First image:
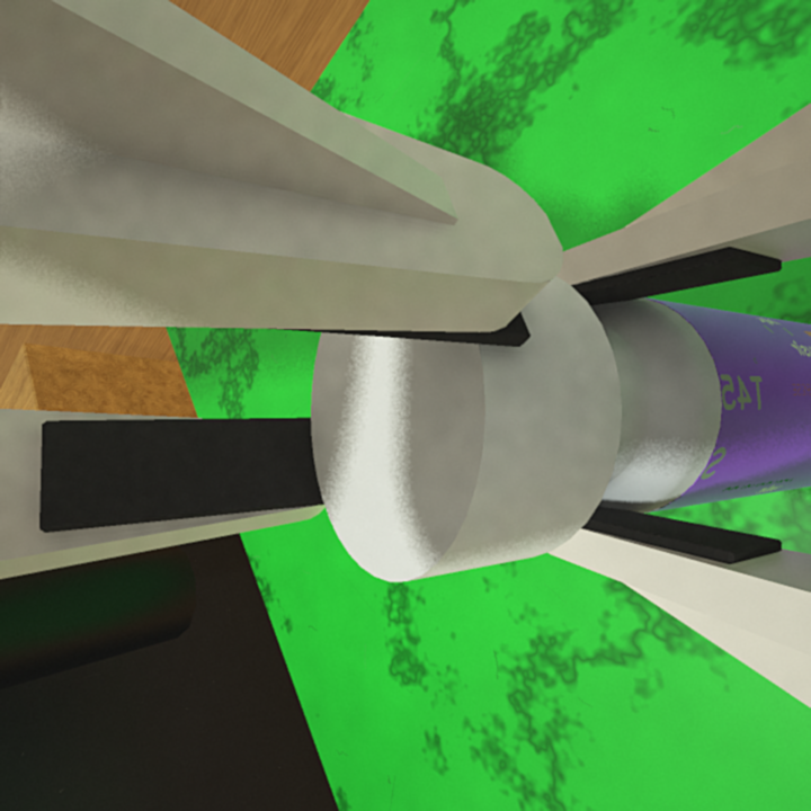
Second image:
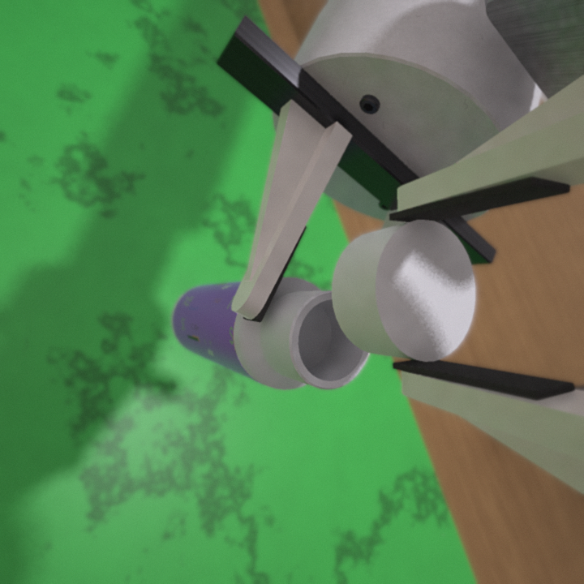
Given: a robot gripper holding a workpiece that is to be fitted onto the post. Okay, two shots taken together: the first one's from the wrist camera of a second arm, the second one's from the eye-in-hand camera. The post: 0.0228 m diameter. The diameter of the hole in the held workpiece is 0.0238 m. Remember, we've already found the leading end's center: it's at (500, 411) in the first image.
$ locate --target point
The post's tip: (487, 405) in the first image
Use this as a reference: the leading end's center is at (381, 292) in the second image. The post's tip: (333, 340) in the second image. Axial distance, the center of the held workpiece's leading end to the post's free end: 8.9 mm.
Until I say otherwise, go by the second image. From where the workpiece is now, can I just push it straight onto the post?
Not yet. Shift the workpiece 11.2 mm toward the bottom of the picture and 5.5 mm toward the viewer. Then push it straight on.

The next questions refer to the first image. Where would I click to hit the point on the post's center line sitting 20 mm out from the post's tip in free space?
(336, 405)

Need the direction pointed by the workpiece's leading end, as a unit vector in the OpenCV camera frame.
[0.84, 0.01, 0.54]

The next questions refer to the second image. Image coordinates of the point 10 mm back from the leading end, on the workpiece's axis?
(416, 290)

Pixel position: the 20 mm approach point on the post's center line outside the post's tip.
(396, 350)

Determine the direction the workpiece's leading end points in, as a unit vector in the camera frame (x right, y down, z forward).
[-0.49, 0.04, 0.87]

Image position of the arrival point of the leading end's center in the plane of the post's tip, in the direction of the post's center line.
(355, 293)

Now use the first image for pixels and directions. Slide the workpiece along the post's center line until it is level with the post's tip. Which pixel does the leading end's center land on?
(567, 411)

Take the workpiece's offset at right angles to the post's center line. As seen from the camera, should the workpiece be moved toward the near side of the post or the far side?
far
